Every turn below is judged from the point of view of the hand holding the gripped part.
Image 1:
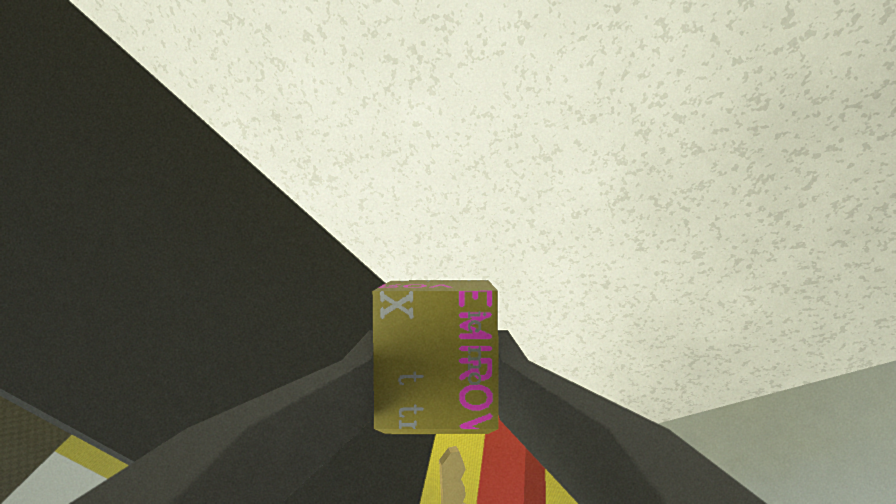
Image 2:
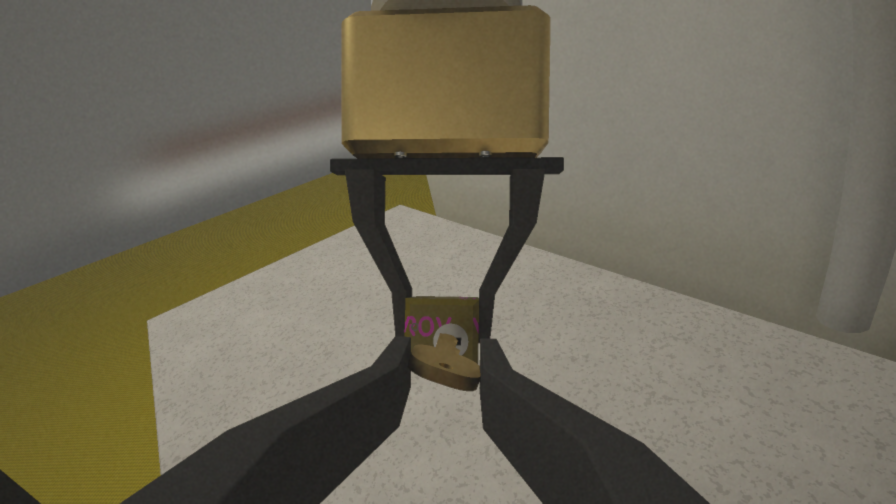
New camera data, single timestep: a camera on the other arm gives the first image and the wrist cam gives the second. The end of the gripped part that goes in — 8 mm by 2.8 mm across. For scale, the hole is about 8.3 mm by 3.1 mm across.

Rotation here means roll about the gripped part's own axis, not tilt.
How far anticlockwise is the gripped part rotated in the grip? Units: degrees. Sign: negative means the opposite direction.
-17

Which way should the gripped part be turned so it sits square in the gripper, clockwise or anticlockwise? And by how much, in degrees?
17 deg anticlockwise
